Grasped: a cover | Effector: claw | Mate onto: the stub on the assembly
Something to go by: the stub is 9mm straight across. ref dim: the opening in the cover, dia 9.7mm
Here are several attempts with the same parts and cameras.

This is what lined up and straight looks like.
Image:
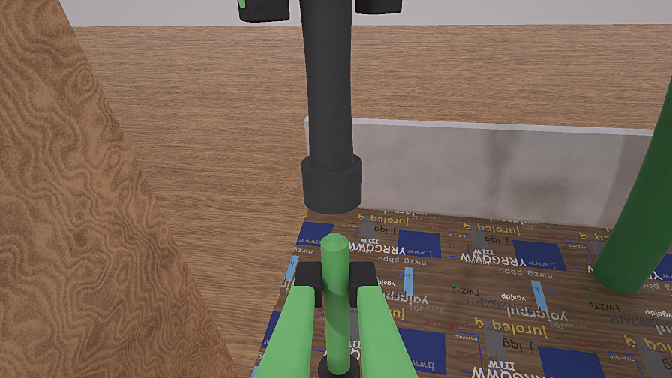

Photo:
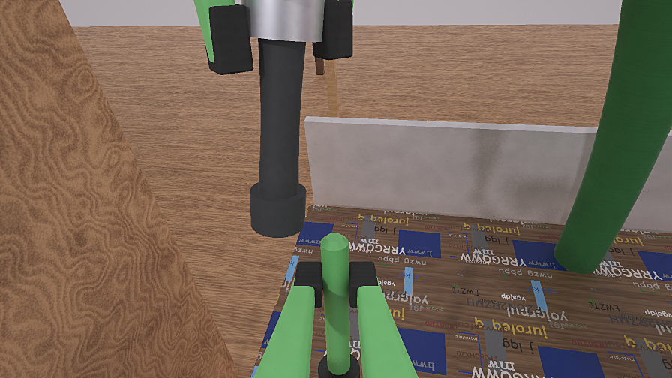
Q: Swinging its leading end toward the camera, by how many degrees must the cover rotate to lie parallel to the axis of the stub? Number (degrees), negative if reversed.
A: -3
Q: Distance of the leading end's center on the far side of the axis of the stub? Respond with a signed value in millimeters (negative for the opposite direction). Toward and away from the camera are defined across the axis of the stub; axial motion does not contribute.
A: 7.0
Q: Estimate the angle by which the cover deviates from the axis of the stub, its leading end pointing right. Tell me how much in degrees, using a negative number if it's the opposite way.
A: -7
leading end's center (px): (278, 224)
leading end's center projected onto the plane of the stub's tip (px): (278, 229)

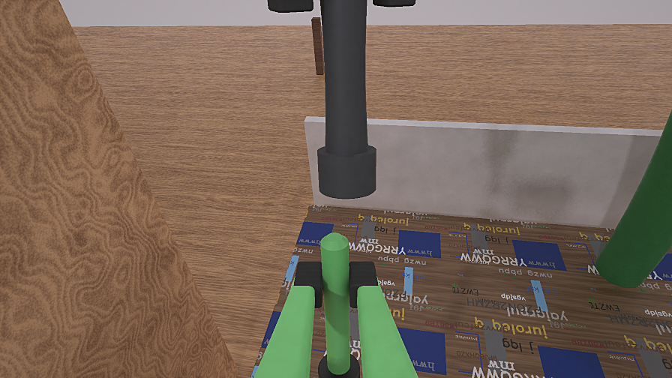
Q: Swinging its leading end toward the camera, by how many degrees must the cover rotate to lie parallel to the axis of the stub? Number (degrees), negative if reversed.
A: -9
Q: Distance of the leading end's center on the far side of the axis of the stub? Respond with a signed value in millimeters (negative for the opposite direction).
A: 2.9
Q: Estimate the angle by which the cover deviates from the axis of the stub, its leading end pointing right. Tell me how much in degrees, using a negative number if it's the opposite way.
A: 0
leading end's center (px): (347, 189)
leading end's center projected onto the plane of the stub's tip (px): (348, 231)

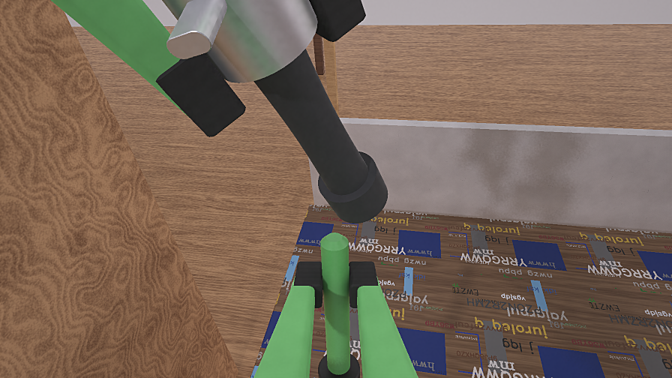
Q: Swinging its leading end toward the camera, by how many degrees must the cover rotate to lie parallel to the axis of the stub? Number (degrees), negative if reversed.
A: 27
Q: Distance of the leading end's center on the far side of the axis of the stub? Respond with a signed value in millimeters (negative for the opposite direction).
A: 1.4
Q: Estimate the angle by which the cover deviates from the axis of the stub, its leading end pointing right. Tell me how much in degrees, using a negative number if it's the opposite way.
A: 19
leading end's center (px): (360, 198)
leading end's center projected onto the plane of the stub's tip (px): (360, 234)

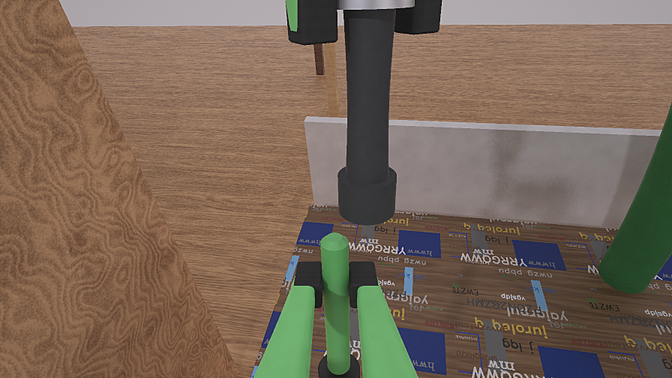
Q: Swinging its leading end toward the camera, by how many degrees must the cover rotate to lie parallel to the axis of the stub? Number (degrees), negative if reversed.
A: 0
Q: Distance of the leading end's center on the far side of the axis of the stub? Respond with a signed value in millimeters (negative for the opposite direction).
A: 2.0
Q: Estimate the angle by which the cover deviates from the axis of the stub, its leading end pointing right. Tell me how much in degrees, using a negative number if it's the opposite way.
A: 0
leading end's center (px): (366, 210)
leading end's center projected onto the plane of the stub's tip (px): (366, 233)

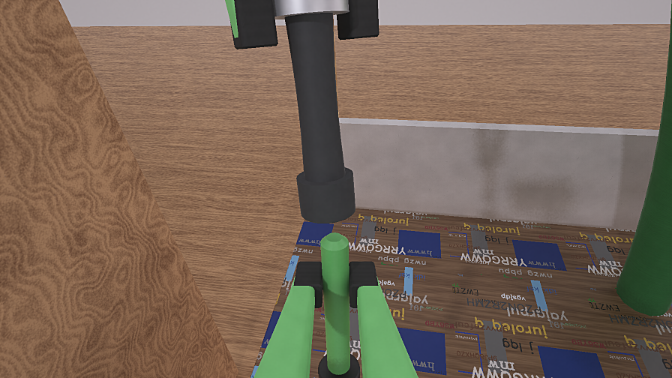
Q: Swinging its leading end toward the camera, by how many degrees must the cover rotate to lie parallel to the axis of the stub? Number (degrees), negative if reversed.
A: -6
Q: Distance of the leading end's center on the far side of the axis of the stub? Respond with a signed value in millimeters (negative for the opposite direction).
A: 3.9
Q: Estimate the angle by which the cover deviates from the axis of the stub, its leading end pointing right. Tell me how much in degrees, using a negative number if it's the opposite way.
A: 3
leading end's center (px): (328, 211)
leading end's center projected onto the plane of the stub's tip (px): (329, 230)

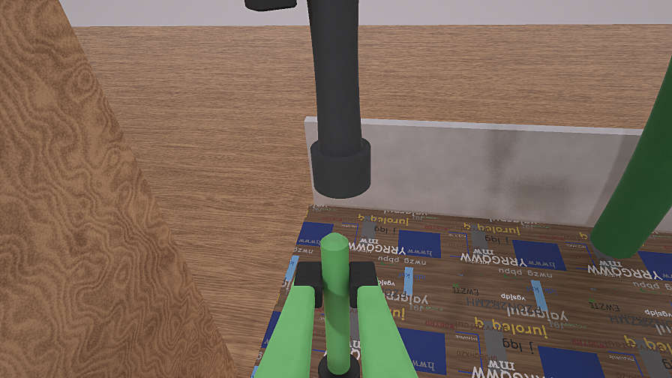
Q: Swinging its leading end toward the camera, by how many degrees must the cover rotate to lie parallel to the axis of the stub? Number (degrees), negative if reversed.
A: 5
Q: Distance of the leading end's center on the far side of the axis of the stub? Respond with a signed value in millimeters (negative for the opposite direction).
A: 3.7
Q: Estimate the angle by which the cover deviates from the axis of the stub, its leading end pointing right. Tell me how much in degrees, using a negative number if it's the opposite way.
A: 2
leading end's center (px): (342, 183)
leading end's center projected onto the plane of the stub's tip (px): (343, 230)

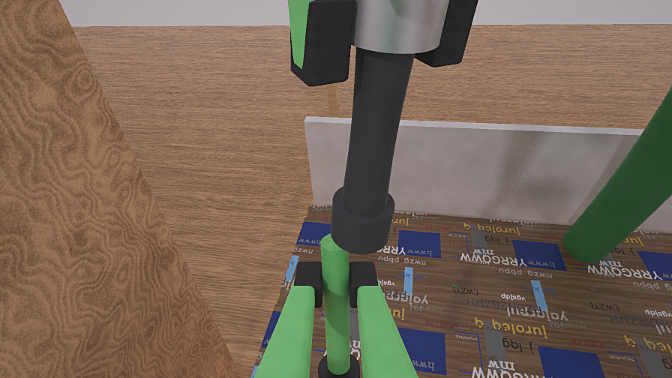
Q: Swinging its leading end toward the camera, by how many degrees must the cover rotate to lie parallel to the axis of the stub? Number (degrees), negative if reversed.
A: 10
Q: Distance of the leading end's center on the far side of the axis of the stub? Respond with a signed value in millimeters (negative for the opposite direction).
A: -5.2
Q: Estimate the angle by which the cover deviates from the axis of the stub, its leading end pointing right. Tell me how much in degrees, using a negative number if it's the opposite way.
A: -5
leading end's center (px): (359, 233)
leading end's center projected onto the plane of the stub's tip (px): (359, 246)
